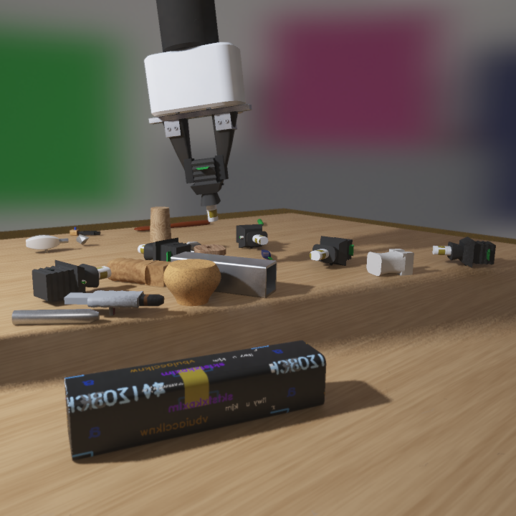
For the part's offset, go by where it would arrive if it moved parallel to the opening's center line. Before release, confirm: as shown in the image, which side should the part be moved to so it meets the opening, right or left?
Left
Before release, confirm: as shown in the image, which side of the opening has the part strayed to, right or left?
Right
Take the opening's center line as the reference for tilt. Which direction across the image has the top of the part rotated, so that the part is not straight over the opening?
Left
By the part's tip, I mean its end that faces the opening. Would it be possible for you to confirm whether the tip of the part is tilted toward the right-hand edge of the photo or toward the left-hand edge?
It is tilted toward the right-hand edge.
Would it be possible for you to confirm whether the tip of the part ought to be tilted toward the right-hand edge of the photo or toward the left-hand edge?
It ought to be tilted toward the left-hand edge.
